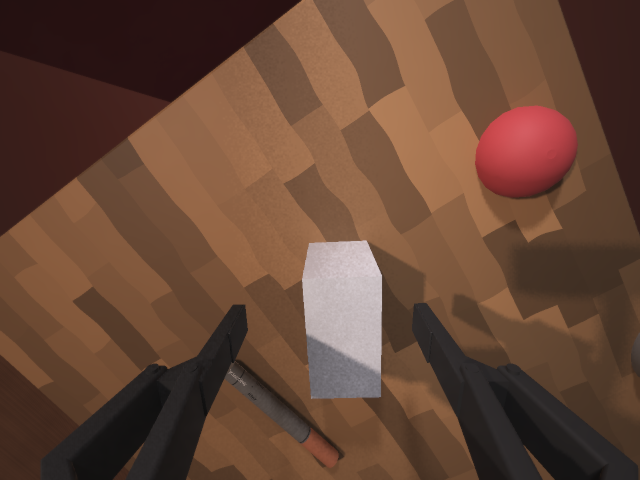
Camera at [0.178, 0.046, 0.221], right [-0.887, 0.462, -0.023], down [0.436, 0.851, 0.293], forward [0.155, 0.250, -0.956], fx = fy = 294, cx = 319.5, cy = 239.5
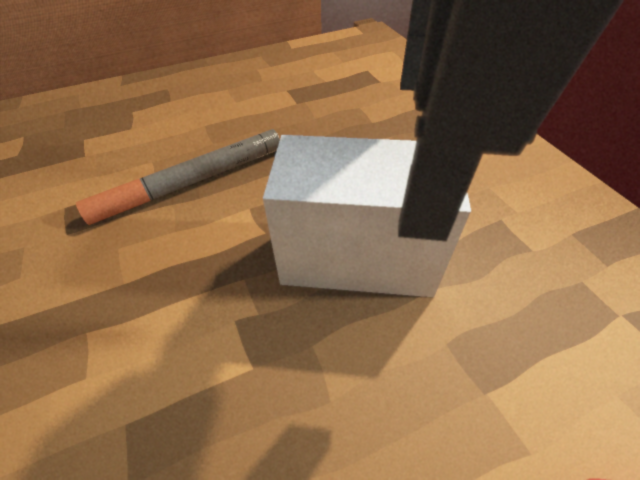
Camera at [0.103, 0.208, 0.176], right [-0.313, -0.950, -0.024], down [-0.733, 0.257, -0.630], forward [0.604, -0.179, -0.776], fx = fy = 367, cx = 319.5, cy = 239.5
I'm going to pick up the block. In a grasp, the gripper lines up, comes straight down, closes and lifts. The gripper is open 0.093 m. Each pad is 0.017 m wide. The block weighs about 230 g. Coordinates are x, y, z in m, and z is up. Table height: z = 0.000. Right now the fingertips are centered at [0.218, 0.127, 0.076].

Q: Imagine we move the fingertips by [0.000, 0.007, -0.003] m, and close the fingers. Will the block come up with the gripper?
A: No.

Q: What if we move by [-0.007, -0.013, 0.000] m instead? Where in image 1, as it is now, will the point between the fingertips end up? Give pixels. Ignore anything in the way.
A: [328, 293]

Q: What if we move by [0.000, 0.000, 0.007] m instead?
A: [329, 324]

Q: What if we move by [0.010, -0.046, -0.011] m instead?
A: [275, 250]

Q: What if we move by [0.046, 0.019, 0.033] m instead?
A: [263, 421]
